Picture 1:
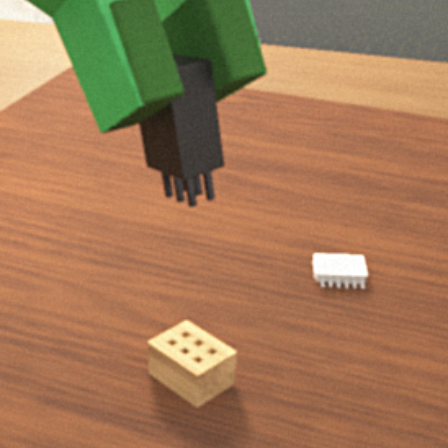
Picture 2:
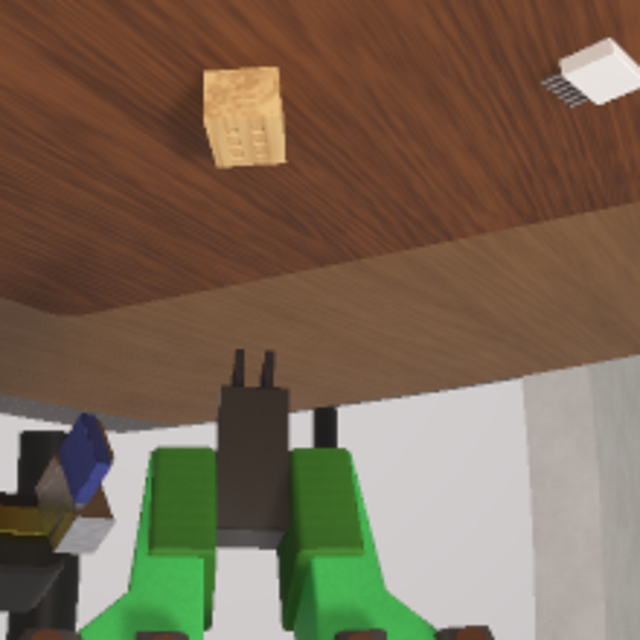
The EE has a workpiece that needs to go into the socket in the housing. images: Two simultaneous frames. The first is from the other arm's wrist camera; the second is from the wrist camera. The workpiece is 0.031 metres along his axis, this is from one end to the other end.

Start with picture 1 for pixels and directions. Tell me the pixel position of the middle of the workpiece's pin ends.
(189, 197)

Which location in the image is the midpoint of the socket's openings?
(191, 346)

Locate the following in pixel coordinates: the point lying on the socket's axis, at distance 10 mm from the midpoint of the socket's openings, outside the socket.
(192, 316)

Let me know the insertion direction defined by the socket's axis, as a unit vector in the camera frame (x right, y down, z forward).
[-0.02, 0.80, 0.60]

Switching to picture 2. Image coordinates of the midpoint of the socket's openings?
(247, 143)

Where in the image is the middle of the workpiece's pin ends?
(252, 364)

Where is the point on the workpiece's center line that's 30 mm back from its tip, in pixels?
(248, 531)

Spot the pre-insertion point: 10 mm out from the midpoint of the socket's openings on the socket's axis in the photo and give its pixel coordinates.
(248, 189)

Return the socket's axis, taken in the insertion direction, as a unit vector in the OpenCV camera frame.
[0.00, -0.95, 0.33]

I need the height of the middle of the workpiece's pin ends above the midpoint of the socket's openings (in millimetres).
44.1 mm

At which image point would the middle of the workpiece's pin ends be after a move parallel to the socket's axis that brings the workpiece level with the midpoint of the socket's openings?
(246, 140)

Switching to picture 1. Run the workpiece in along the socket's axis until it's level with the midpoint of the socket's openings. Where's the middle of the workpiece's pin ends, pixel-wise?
(189, 345)

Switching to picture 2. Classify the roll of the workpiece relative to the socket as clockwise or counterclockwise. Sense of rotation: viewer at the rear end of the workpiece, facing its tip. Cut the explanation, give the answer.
Clockwise

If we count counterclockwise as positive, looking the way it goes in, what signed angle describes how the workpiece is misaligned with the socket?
-9°

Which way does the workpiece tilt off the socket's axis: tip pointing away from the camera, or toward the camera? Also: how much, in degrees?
Away, 11 degrees

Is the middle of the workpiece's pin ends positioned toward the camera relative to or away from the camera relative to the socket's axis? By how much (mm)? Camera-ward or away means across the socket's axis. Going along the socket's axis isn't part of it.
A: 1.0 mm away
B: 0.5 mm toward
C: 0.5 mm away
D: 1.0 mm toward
D

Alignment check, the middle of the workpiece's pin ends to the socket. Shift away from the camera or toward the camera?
Away

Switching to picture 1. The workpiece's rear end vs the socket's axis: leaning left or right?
Left

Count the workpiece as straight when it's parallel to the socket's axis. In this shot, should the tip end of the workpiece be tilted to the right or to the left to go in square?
It should be tilted to the left.
